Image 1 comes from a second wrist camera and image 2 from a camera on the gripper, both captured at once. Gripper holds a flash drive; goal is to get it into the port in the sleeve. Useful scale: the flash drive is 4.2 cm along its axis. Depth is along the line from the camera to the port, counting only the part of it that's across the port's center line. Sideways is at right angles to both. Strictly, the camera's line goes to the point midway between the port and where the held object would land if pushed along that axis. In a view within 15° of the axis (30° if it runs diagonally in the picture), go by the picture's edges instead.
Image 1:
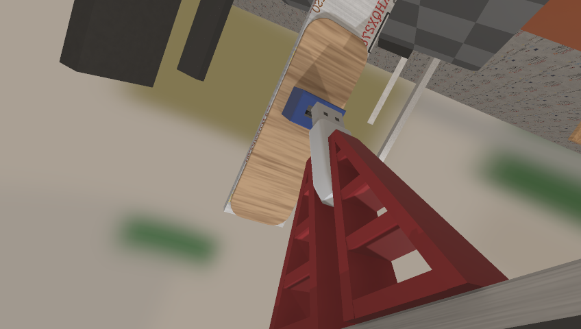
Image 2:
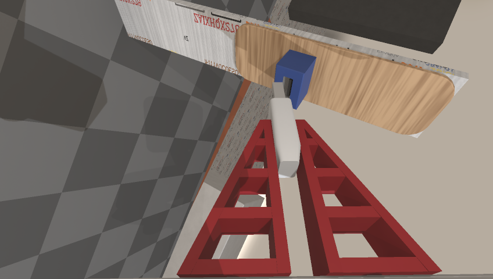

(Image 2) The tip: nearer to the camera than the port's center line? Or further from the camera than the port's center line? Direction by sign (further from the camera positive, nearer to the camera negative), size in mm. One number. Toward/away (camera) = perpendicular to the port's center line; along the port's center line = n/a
1.2

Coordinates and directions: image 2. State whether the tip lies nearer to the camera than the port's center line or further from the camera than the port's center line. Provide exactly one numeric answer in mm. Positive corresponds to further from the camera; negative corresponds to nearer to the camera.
1.2

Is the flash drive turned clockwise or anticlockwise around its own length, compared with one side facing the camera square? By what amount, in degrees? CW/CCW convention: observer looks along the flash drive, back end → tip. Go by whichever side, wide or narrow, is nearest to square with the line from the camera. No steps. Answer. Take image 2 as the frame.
13 degrees clockwise

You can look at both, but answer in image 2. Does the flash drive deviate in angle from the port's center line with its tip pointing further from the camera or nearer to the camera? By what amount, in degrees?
14 degrees further

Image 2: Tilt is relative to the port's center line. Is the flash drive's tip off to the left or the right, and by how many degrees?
The left, 28°
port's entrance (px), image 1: (318, 115)
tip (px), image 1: (326, 111)
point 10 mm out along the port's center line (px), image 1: (328, 120)
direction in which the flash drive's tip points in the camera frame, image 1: [-0.01, -0.76, 0.65]
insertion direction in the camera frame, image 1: [-0.26, -0.35, 0.90]
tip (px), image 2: (276, 92)
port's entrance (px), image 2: (286, 88)
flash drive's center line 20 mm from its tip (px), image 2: (280, 123)
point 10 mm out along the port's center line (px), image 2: (277, 100)
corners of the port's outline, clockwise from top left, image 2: (283, 76), (293, 79), (289, 100), (280, 97)
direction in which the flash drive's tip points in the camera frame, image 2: [-0.01, -0.76, 0.65]
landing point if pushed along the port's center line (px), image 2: (280, 86)
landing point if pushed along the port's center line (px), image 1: (321, 109)
